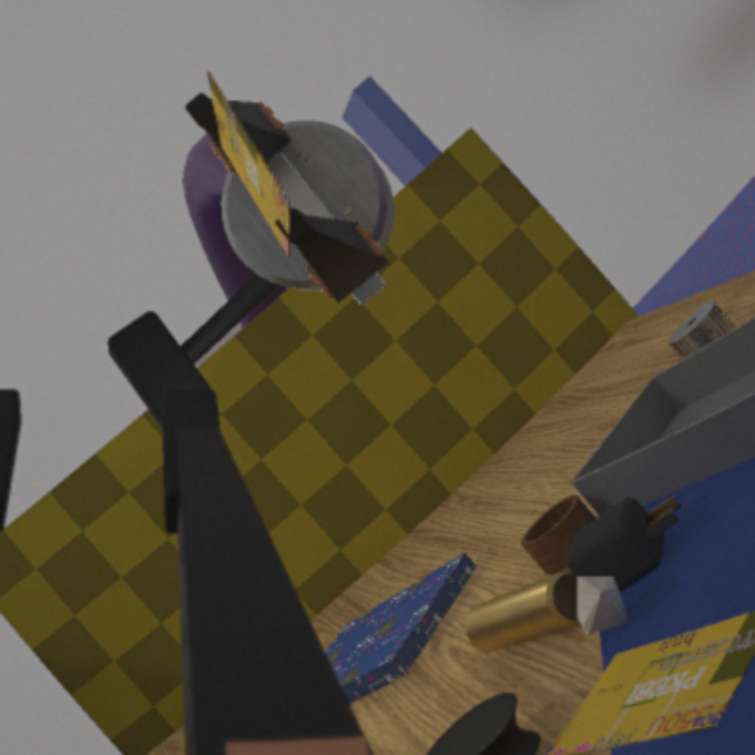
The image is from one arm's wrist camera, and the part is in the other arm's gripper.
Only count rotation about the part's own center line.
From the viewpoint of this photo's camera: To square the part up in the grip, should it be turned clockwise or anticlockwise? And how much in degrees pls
7° anticlockwise

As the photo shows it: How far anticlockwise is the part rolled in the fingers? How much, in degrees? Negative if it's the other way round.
-7
